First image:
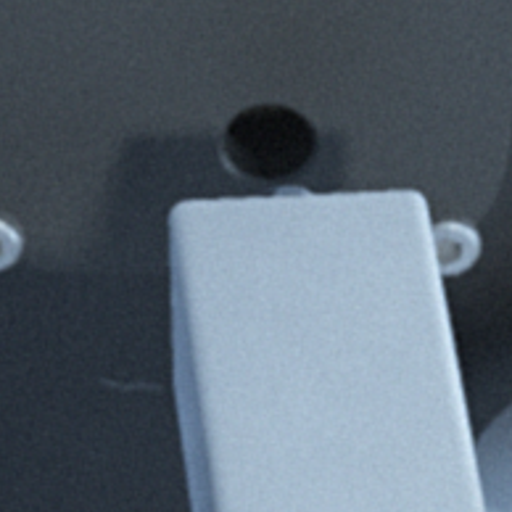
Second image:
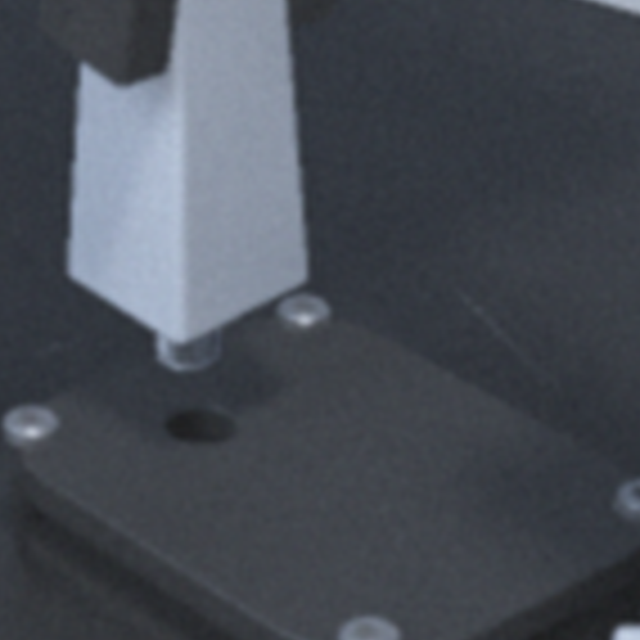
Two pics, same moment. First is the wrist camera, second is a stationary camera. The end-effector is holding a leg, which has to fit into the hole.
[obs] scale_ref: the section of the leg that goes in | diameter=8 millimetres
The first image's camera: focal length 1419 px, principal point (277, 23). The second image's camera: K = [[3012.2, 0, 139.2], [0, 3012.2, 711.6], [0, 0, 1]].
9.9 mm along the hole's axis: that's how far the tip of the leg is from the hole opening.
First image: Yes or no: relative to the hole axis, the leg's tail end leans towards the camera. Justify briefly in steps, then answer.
Tip at (283, 219)
30 mm back along its center line: (323, 461)
If it were straight, that would be at (285, 475)
The difference has a component of 12.0 px towards the camera
At about 9.61 px/mm, that's 12.0 / 9.61 = 1.2 mm
Its tail end leans asin(1.2 / 30) = 2° that way, so its tip points away from the camera
Answer: Yes

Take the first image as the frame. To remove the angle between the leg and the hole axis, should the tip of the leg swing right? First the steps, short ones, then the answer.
Tip at (283, 219)
30 mm back along its center line: (323, 461)
If it were straight, that would be at (285, 475)
The difference has a component of 38.5 px right
At about 13.66 px/mm, that's 38.5 / 13.66 = 2.8 mm
Its tail end leans asin(2.8 / 30) = 5° that way, so its tip points left
Answer: Yes

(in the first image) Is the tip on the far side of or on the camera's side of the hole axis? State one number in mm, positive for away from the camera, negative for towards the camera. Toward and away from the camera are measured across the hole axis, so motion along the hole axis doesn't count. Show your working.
The first image: tip at (283, 219), hole at (268, 145)
The second image: tip at (188, 353), hole at (201, 423)
Let g be the gap along the axis, d the offset away from the first image's camera, and s the offset to the right in the first image
s ≈ 1.4 mm
In the first image it looks 6.7 mm out along the axis: 0.58 g + 0.82 d - 0.01 s = 6.7
In the second image it looks 8.5 mm out along the axis: 0.86 g + 0.37 d - 0.35 s = 8.5
Solving: g = 10.0 mm, d = 1.1 mm
Answer: 1.1
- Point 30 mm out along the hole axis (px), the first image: (266, 366)
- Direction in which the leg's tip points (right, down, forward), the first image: [-0.09, -0.47, 0.88]
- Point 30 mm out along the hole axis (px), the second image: (210, 203)
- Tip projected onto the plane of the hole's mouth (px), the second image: (186, 423)
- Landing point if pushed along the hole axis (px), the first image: (283, 156)

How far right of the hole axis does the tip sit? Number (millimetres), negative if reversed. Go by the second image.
-1.9

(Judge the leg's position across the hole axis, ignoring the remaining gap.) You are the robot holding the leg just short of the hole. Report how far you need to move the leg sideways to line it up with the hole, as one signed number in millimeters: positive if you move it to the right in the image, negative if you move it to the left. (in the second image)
+1.9 mm
